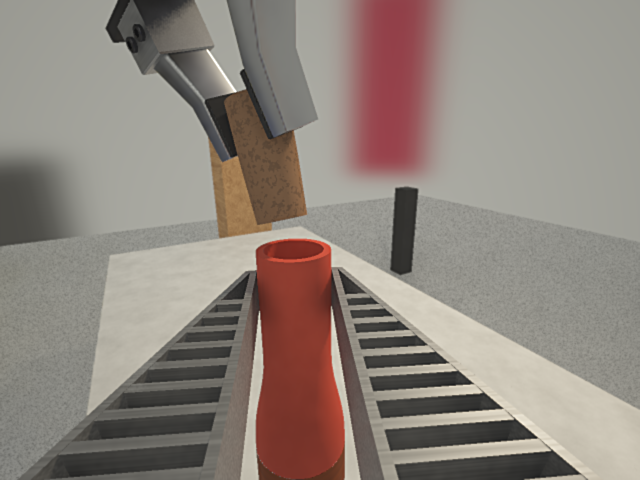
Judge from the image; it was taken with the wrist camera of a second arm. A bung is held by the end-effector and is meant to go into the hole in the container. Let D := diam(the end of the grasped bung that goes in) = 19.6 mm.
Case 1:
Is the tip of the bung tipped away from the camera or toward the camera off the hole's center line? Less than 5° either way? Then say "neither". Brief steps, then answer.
If it were straight, the bung would be seen about 77° from end-on
It's seen about 89° from end-on
Its rear end leans 89 - 77 = 12° away from the camera, so its tip points toward the camera
=> Toward
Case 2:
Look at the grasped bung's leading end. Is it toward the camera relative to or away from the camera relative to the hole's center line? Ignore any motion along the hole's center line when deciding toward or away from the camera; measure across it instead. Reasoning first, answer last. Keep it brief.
Tip at [282, 219], hole at [293, 249]
Gap along the axis ≈ 9.4 mm
Pushed straight in, it lands at [283, 245]
Its miss has a component of 3.5 px away from the camera
Scale that way ≈ 0.89 px/mm
Offset = 3.5 / 0.89 = 3.9 mm
=> Away
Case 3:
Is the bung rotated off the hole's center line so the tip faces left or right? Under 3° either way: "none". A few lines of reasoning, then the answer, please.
Tip at [282, 219]
30 mm back along its center line: [263, 131]
If it were straight, that would be at [278, 127]
The difference has a component of 15.8 px left
At about 3.11 px/mm, that's 15.8 / 3.11 = 5.1 mm
Its rear end leans asin(5.1 / 30) = 10° that way, so its tip points right
=> Right
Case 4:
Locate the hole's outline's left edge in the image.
[263, 250]
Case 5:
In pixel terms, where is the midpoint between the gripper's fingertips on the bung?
[266, 142]
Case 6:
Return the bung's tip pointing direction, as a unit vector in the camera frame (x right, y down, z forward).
[0.20, 0.97, 0.10]
